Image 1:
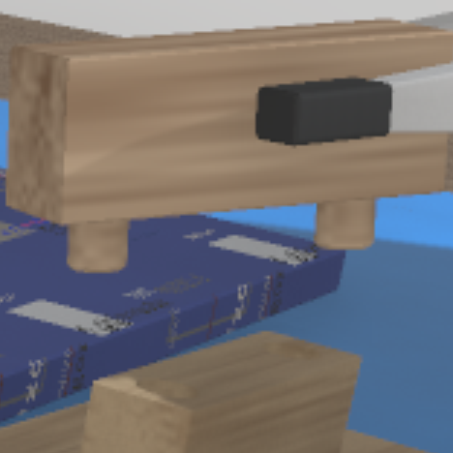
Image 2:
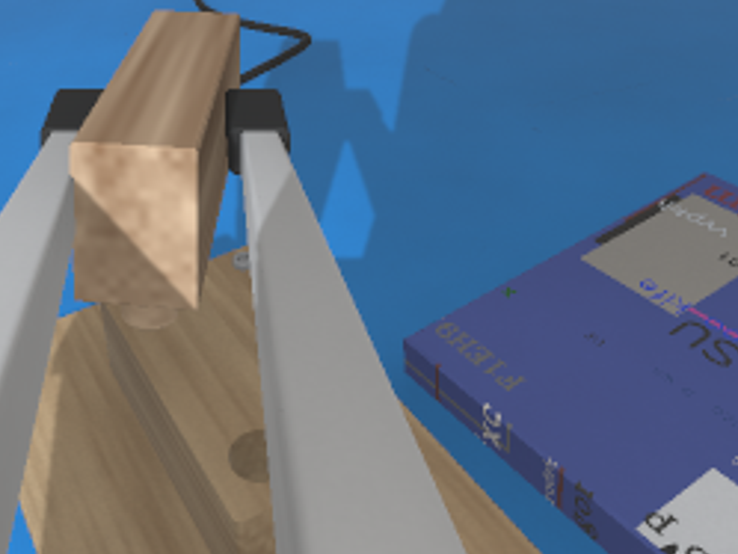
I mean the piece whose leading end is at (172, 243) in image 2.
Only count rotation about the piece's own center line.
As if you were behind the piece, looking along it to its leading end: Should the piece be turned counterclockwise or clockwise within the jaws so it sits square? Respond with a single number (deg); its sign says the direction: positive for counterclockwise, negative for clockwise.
+8
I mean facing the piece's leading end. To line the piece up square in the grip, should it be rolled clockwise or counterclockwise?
clockwise
